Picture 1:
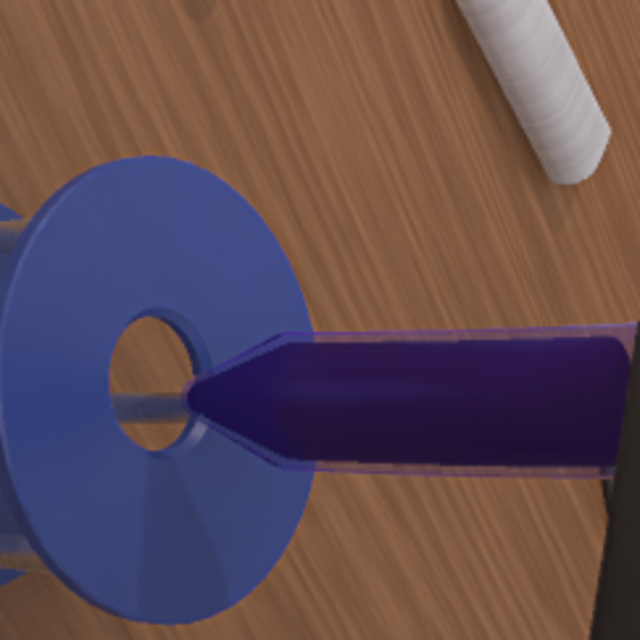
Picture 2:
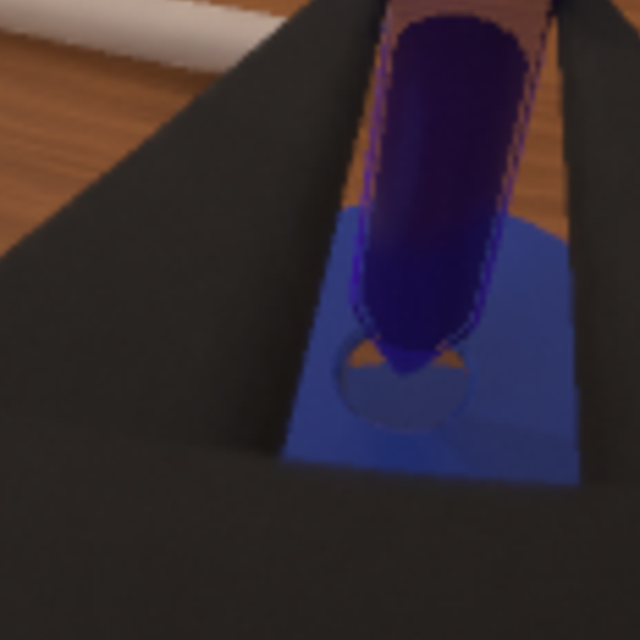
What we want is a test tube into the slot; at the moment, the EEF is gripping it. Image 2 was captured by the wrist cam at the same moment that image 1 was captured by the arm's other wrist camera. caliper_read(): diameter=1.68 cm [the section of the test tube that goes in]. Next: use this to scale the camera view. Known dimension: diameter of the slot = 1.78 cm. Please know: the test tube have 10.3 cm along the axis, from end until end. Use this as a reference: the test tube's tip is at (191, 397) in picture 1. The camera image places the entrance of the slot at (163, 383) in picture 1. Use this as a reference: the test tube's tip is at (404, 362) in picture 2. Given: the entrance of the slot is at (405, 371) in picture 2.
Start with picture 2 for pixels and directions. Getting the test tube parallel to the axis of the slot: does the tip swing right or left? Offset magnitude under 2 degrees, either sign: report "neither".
right
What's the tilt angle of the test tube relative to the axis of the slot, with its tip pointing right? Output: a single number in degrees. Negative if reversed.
-4
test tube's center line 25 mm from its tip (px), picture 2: (426, 248)
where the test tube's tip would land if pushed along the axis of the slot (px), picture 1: (152, 398)
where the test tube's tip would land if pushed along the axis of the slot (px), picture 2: (402, 389)
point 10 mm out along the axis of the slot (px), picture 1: (221, 382)
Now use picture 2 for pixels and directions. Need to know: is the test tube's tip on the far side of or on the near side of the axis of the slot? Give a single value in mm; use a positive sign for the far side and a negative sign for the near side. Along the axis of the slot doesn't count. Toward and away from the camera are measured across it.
-3
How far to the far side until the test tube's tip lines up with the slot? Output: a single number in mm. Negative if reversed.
3
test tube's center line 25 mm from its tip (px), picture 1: (358, 402)
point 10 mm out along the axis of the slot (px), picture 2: (408, 331)
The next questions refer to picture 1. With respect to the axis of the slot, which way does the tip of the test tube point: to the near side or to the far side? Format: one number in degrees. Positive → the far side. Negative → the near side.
-3
